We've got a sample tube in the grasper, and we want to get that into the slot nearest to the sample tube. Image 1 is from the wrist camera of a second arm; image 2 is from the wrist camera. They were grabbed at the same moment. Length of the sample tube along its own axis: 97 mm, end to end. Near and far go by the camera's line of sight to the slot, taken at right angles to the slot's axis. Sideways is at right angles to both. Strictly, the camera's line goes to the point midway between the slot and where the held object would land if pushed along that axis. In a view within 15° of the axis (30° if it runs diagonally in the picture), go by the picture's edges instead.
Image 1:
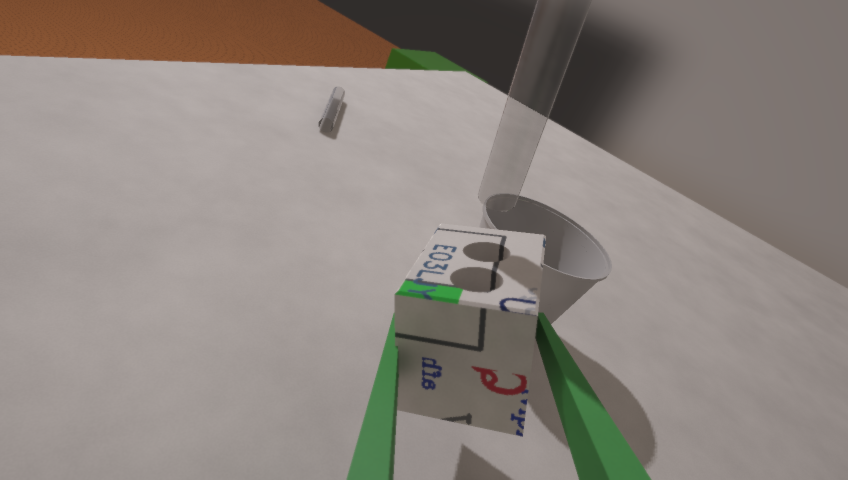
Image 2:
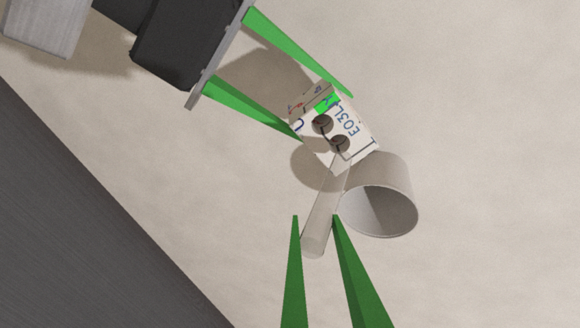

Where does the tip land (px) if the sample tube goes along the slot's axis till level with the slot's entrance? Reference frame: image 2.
[338, 147]
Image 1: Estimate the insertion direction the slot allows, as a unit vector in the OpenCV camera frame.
[-0.01, 0.92, 0.40]
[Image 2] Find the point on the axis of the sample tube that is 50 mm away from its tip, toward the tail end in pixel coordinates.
[329, 195]
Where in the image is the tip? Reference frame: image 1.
[495, 201]
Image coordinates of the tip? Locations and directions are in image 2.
[343, 158]
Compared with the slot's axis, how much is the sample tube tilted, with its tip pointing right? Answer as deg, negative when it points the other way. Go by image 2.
+17
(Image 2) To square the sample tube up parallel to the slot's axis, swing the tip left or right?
Left
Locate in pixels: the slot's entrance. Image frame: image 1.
[486, 251]
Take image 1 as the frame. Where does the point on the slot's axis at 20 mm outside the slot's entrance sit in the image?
[490, 198]
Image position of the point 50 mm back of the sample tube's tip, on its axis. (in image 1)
[545, 55]
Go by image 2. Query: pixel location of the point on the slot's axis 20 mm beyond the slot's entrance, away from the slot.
[343, 156]
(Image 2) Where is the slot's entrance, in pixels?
[339, 144]
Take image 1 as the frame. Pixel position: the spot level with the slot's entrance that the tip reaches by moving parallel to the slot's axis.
[492, 249]
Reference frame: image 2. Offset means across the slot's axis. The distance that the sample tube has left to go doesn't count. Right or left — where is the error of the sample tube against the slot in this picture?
Left
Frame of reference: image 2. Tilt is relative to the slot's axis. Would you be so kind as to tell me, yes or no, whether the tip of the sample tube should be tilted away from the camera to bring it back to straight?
No
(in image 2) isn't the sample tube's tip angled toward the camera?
no
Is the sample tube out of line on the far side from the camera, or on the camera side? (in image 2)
On the far side from the camera, 3 mm.
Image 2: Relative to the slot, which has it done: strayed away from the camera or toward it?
away
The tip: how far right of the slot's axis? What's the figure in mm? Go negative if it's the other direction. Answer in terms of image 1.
+2
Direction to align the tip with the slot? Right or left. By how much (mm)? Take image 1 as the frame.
Left, 2 mm
